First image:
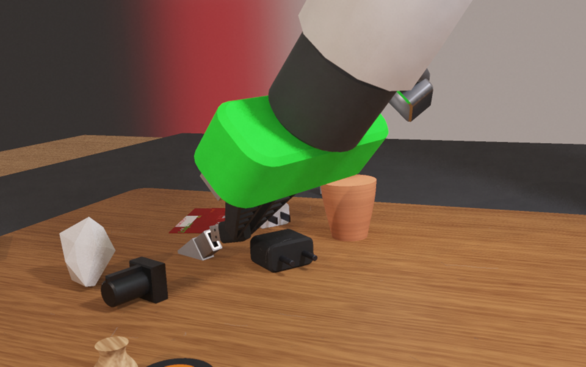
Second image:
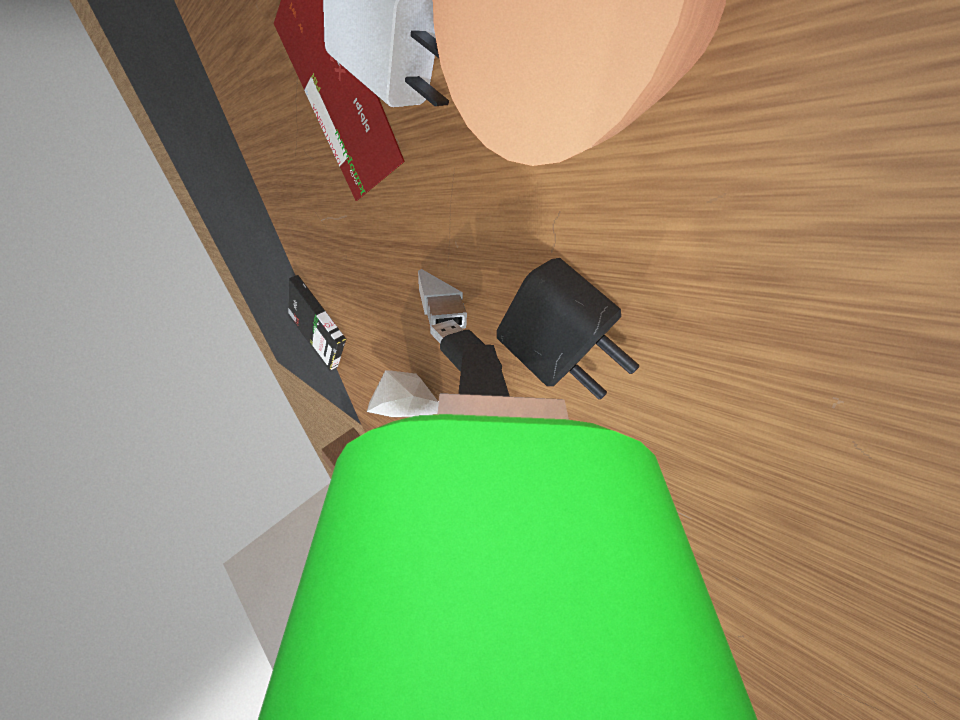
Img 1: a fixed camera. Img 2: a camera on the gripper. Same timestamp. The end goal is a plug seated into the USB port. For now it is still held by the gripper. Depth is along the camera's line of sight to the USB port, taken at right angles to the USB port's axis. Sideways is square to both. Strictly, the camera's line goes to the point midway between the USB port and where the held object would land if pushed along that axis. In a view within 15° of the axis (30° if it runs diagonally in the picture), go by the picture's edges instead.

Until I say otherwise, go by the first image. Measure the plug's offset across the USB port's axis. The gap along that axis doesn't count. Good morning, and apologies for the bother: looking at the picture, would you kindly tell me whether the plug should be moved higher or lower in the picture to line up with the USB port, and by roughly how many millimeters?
Lower, by 3.8 mm
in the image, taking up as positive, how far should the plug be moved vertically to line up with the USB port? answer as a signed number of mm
-3.8 mm
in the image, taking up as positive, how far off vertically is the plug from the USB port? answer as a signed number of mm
+3.8 mm
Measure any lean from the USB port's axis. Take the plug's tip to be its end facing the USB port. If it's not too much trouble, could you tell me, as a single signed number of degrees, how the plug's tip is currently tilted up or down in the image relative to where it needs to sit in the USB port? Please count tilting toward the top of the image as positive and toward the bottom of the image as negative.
+20.7°
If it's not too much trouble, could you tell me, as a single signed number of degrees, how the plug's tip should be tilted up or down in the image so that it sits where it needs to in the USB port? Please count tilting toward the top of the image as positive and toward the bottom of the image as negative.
-20.7°
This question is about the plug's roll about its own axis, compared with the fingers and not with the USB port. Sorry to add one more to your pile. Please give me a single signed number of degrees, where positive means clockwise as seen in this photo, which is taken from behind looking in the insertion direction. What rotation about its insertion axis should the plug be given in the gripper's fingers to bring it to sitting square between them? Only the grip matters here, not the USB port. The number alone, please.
-5.3
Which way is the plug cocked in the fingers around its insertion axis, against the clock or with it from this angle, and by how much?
With the clock, 5.3°
